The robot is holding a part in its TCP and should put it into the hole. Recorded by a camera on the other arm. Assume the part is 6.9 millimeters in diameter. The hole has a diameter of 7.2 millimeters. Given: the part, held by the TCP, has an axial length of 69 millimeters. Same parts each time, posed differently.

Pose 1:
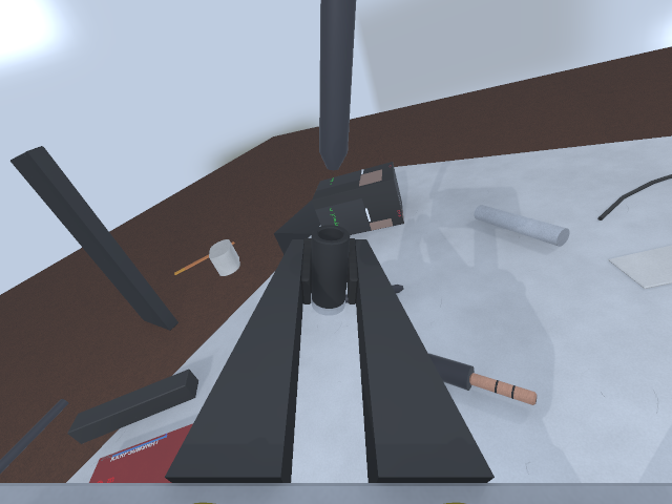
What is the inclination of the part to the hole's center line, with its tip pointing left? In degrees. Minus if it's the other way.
0.0
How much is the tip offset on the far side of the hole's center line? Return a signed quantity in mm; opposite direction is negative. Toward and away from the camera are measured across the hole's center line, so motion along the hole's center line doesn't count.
0.0

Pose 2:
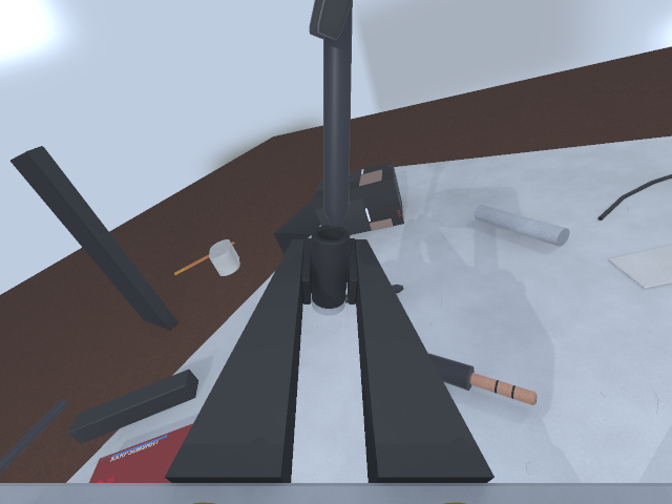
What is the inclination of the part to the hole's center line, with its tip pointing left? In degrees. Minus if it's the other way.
-1.7
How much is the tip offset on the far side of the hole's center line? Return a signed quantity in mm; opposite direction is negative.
+0.2

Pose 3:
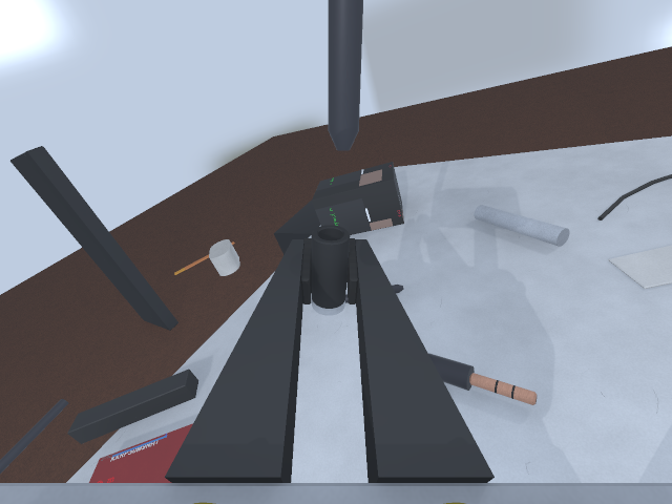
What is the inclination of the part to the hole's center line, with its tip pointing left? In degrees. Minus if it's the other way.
-1.7
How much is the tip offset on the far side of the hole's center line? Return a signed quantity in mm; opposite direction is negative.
-3.4

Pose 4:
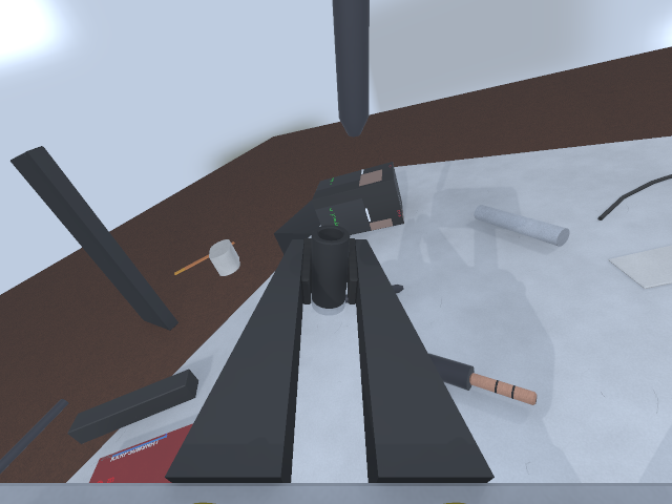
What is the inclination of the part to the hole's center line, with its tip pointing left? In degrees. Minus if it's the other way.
-5.4
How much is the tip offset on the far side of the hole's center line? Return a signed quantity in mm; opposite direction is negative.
+1.1

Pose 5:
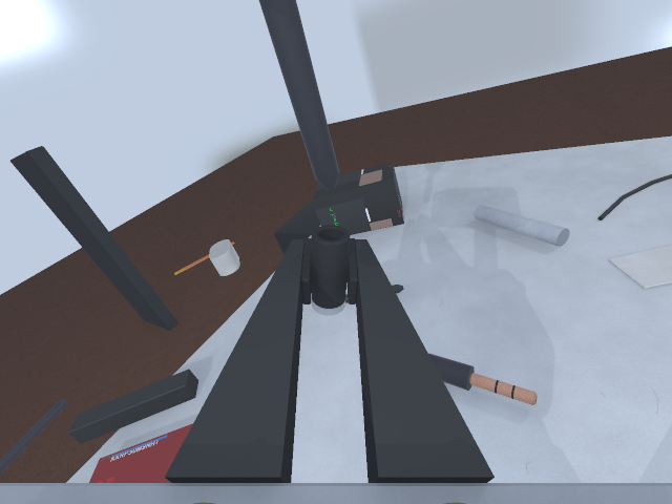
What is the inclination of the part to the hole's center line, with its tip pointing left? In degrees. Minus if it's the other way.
-15.0
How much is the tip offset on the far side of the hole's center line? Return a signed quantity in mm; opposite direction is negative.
+8.5

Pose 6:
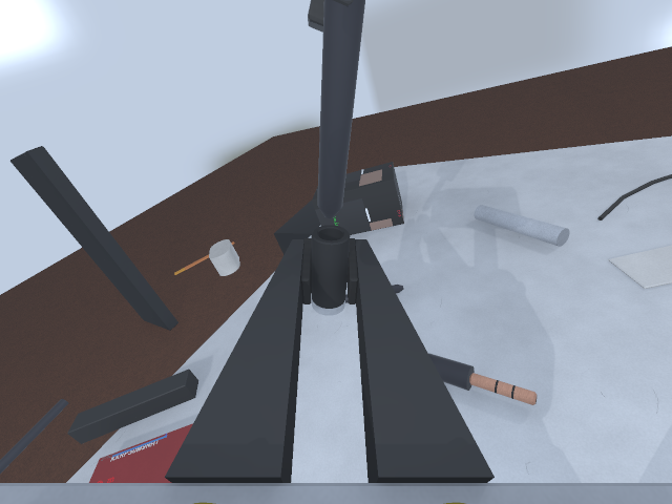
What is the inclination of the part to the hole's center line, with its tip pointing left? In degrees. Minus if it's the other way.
+1.9
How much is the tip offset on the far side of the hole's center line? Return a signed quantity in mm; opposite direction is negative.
+3.5

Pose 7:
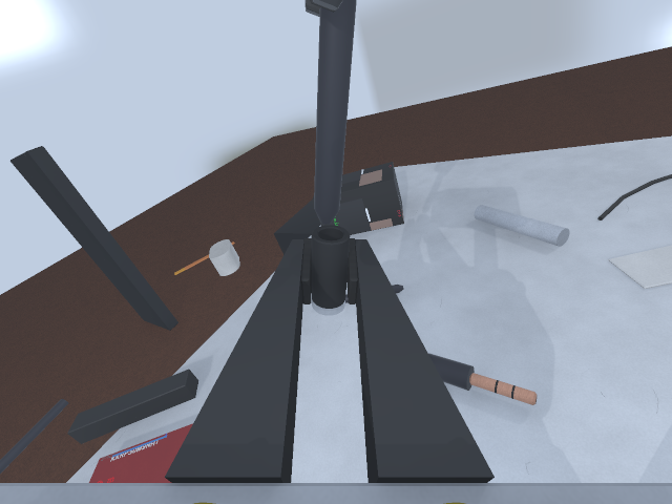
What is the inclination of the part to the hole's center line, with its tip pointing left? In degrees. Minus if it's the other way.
+1.7
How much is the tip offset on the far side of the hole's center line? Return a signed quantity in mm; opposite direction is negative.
-0.2

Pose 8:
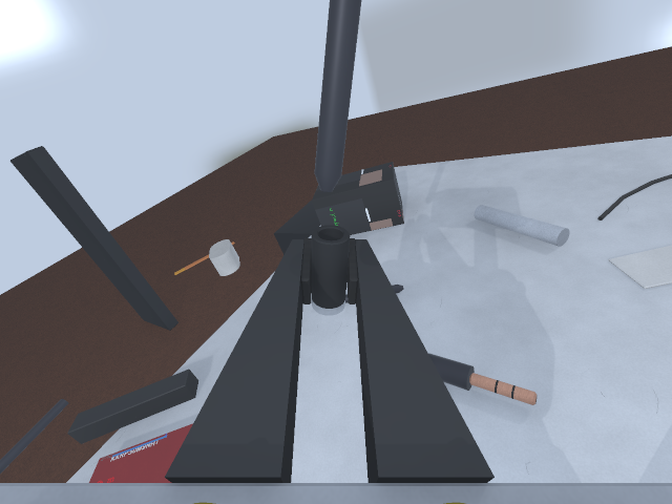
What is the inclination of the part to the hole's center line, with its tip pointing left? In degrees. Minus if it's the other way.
+4.4
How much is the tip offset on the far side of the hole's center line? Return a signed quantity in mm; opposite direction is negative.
-0.2
